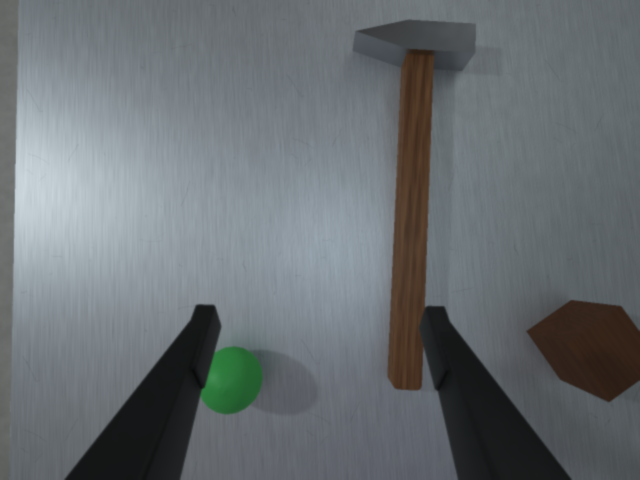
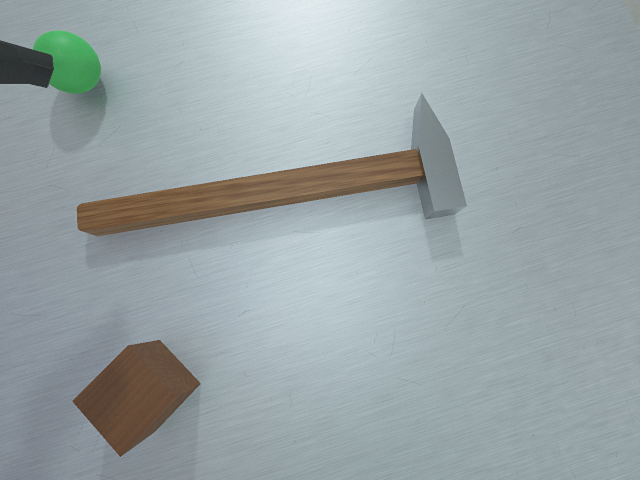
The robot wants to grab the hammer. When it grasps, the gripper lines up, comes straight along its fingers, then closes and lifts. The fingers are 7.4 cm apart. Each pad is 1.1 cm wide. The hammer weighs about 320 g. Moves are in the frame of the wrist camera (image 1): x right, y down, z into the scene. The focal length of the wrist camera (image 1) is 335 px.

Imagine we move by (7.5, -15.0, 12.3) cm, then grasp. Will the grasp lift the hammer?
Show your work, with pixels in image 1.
Open fingertips: (371, 72) and (472, 73)
Their height above the table: 1.7 cm
Way in: clear.
The fingers overlap it by 0.5 cm from their tips.
Width at the pads: 2.0 cm
Once gripped, the pads press on it head-on.
Weight: about 320 g
Center of mass: (420, 71)
The pads can hold that.
Answer: Yes.
